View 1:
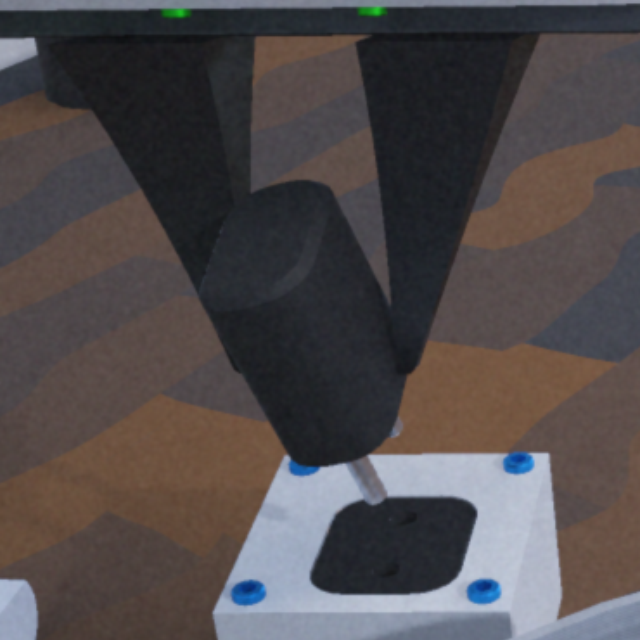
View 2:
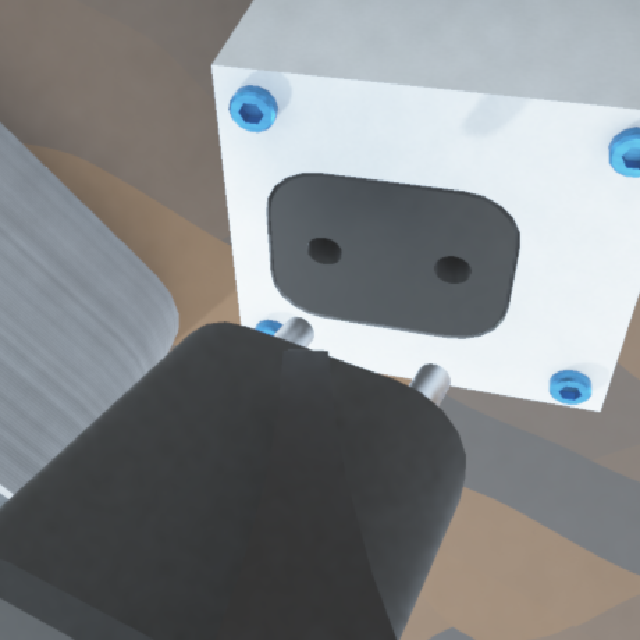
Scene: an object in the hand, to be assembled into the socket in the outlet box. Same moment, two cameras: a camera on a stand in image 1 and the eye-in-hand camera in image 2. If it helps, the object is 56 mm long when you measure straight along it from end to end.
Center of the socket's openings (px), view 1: [395, 543]
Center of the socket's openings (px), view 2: [387, 260]
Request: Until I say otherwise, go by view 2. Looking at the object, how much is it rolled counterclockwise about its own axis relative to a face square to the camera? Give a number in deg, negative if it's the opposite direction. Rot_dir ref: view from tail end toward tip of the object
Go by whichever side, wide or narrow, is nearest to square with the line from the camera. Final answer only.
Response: 22
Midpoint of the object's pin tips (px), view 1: [385, 464]
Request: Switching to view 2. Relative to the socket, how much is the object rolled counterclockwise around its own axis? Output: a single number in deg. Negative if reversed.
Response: -2
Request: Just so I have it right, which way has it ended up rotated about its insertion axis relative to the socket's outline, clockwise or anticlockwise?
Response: Clockwise
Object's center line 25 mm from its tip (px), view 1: [333, 367]
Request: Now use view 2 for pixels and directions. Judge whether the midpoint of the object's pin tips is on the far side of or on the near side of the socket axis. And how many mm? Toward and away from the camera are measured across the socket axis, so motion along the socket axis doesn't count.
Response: Far side, 0.1 mm
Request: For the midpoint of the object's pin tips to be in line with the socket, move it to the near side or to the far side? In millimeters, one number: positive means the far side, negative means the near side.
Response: -0.1
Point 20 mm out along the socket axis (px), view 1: [383, 454]
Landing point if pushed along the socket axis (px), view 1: [396, 542]
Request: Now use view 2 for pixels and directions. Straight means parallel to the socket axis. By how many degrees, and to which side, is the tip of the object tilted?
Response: 14° to the right
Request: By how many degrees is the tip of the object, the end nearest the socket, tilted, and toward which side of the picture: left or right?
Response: 14° to the right
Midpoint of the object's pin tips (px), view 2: [366, 351]
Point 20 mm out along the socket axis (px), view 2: [361, 364]
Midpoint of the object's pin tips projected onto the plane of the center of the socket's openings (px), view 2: [389, 261]
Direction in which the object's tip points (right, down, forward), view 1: [0.28, 0.72, 0.63]
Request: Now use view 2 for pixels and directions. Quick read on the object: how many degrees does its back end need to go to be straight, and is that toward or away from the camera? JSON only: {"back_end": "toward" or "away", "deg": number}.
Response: {"back_end": "away", "deg": 12}
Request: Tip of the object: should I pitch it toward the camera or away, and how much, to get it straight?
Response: Toward, 12°
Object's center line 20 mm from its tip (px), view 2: [299, 444]
